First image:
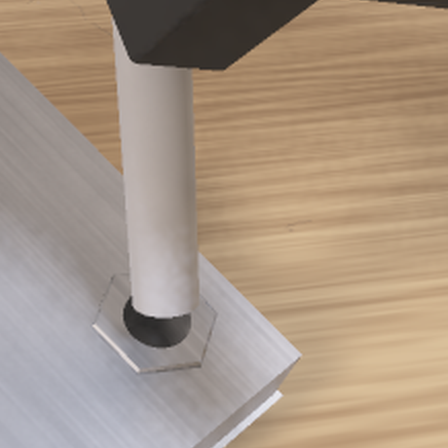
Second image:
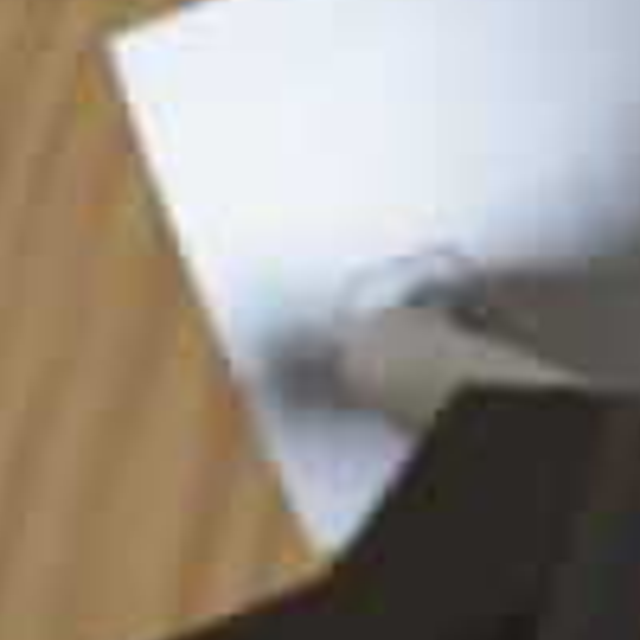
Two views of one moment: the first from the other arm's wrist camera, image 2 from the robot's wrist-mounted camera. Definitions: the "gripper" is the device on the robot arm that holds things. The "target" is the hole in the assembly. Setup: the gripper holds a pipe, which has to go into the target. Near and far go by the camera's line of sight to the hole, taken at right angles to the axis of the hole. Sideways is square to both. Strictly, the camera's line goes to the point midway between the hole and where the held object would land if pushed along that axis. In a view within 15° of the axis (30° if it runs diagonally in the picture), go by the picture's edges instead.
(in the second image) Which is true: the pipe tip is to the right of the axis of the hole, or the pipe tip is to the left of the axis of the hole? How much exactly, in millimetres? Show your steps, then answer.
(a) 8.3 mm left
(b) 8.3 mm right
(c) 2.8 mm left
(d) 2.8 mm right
Tip at (390, 359), hole at (430, 352)
Gap along the axis ≈ 9.1 mm
Pushed straight in, it lands at (404, 333)
Its miss has a component of 30.9 px to the left
Scale that way ≈ 11.15 px/mm
Offset = 30.9 / 11.15 = 2.8 mm
=> c
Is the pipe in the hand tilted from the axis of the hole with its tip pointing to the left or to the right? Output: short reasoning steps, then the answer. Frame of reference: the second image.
Tip at (390, 359)
10 mm back along its center line: (445, 386)
If it were straight, that would be at (371, 391)
The difference has a component of 63.4 px to the right
At about 12.94 px/mm, that's 63.4 / 12.94 = 4.9 mm
Its back end leans asin(4.9 / 10) = 29° that way, so its tip points to the left
=> left
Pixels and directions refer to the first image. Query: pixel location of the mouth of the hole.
(157, 317)
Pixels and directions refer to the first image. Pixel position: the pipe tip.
(166, 302)
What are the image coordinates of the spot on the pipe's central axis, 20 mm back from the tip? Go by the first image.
(159, 167)
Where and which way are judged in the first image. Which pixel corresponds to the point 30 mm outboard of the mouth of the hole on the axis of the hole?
(207, 199)
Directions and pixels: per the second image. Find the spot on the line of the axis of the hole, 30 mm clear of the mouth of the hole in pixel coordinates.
(380, 457)
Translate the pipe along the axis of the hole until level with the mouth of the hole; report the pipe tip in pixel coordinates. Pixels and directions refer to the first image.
(153, 332)
